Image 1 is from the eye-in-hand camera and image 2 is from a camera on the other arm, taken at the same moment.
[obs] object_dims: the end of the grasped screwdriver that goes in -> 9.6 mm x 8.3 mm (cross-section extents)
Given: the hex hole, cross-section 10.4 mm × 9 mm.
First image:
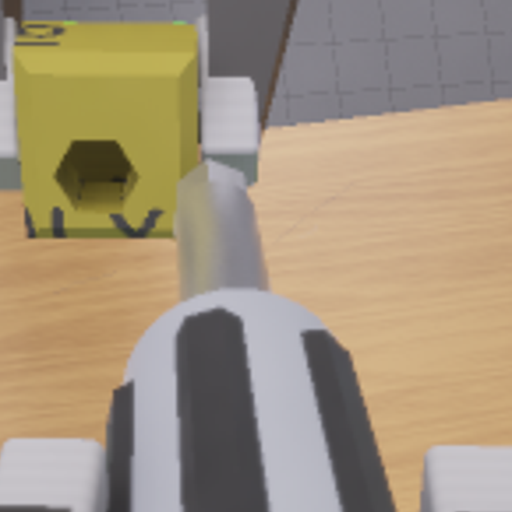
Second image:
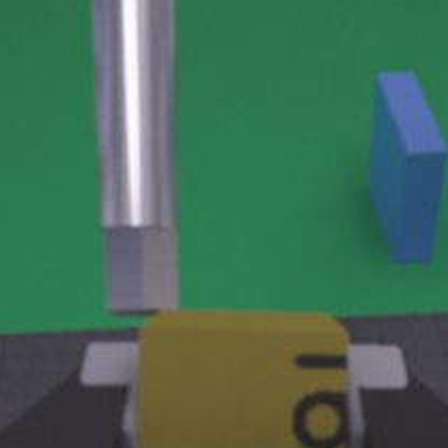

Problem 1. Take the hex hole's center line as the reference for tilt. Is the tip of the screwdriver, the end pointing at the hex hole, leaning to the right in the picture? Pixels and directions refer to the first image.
No
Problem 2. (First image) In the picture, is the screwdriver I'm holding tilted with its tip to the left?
Yes
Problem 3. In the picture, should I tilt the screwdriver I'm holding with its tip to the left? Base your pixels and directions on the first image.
No
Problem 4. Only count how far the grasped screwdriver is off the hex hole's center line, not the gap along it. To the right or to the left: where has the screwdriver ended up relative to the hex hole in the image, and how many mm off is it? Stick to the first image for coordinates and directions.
To the right, 14.2 mm
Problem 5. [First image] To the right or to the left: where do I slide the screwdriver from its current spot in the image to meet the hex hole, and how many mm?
To the left, 14.2 mm
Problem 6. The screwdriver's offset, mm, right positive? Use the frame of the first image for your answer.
14.2 mm
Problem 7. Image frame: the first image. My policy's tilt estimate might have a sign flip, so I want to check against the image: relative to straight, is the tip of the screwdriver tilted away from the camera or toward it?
The tip is tilted away from the camera.
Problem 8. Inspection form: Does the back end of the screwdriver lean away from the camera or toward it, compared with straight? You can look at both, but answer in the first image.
The back end leans 3° toward the camera.
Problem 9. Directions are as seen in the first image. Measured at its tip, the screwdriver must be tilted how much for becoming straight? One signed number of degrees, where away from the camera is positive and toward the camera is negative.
-3°
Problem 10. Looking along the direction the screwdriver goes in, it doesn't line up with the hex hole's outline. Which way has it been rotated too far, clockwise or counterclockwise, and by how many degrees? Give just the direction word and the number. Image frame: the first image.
clockwise 21
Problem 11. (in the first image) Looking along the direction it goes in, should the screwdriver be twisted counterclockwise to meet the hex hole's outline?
Yes.
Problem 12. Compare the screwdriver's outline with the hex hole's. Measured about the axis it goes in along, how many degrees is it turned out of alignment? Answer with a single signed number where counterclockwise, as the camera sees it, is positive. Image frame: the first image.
-21 degrees
